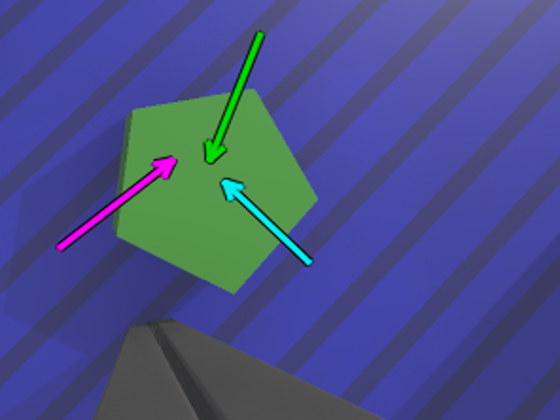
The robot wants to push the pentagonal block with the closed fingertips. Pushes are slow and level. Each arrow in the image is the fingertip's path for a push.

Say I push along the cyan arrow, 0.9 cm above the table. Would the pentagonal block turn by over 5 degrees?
Yes
